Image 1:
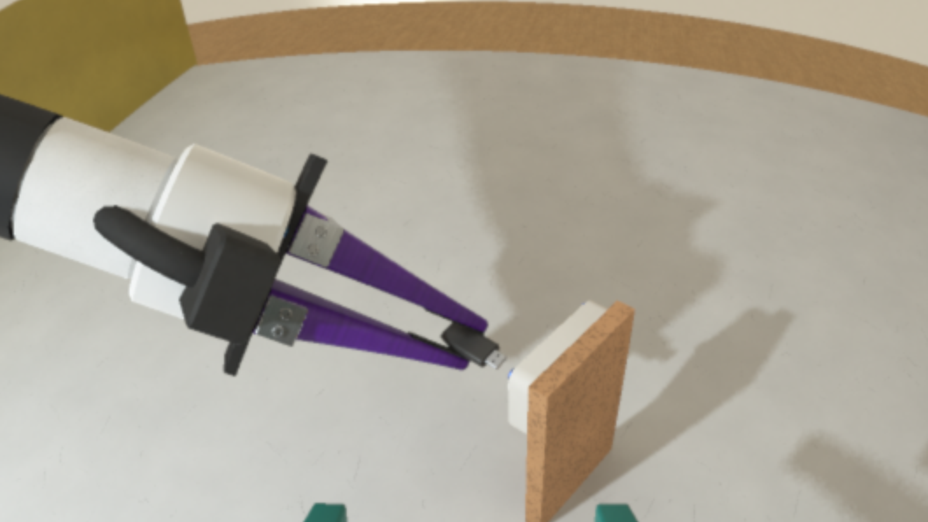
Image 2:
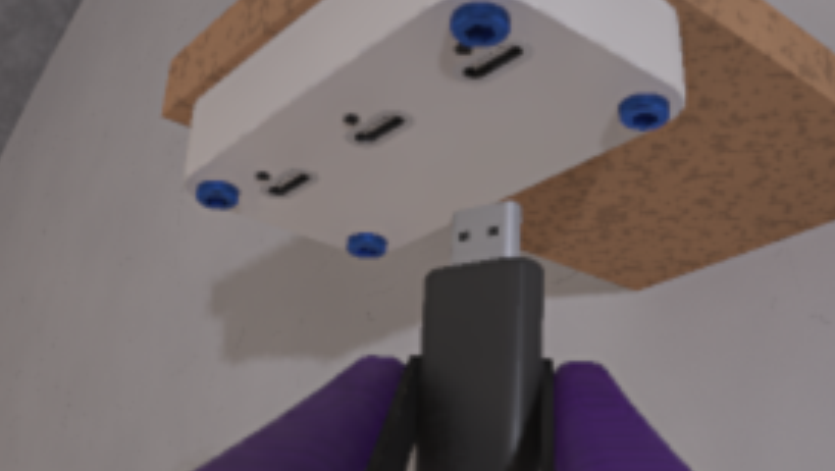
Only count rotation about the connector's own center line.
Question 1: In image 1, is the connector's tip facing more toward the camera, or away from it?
toward
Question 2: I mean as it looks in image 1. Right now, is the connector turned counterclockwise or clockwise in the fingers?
clockwise
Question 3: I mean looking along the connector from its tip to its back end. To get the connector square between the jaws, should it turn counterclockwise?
yes
